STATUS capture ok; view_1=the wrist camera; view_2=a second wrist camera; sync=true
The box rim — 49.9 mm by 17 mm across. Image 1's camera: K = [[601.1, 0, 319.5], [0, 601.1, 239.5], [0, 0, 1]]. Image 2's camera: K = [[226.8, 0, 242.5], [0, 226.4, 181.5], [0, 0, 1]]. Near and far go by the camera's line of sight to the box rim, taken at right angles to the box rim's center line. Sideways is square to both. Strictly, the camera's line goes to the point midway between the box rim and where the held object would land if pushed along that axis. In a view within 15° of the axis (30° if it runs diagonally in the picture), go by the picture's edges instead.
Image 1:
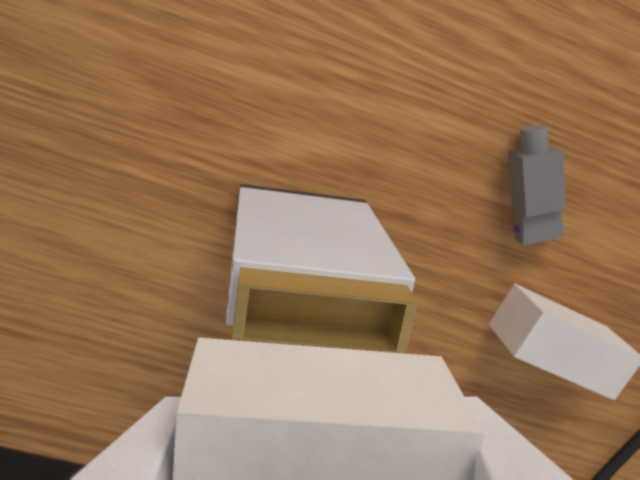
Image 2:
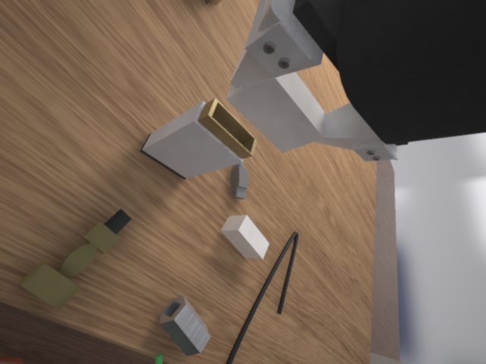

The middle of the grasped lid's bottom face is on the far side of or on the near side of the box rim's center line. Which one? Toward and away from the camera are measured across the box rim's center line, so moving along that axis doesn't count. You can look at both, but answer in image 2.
Near side
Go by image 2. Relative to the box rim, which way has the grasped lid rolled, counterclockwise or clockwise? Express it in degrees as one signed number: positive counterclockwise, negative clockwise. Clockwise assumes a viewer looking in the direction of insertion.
2
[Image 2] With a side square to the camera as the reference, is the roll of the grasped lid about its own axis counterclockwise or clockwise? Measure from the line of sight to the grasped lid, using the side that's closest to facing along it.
Counterclockwise
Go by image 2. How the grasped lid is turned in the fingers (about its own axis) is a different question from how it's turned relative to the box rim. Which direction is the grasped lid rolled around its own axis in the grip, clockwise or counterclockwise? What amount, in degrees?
7 deg clockwise
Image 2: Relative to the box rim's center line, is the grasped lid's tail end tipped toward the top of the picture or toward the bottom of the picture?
Up
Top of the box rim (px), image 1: (325, 321)
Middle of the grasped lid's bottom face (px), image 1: (316, 391)
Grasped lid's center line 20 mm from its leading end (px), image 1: (322, 443)
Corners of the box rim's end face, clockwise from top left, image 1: (239, 283), (417, 302), (405, 355), (232, 340)
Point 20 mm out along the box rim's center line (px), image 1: (334, 357)
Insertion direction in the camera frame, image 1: [-0.10, -0.33, 0.94]
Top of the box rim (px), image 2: (235, 128)
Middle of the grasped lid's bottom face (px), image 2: (259, 116)
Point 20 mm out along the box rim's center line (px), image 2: (255, 120)
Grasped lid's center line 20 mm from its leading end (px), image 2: (285, 102)
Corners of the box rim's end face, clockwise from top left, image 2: (215, 97), (257, 139), (252, 156), (208, 114)
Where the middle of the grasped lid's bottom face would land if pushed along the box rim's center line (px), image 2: (229, 129)
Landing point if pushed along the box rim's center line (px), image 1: (306, 334)
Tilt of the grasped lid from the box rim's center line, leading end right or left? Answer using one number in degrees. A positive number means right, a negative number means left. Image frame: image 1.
1
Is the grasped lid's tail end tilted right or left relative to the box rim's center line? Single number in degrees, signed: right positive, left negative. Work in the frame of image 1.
-1
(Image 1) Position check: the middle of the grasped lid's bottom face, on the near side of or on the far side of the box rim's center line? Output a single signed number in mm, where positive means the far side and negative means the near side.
2.8
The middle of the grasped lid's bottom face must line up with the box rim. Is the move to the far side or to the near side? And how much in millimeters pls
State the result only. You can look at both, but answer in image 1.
2.8 mm to the near side
